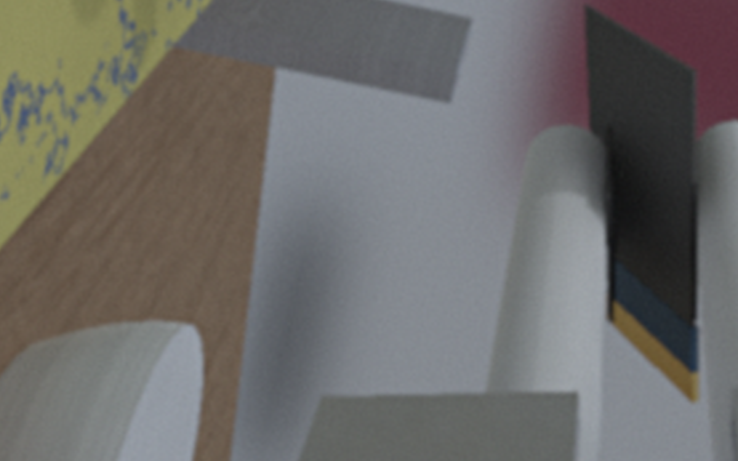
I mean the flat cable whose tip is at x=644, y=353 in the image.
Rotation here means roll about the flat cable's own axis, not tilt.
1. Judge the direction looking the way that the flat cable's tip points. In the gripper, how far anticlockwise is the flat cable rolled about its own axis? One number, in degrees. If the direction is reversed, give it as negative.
30.0
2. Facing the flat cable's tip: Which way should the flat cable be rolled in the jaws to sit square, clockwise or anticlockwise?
Anticlockwise
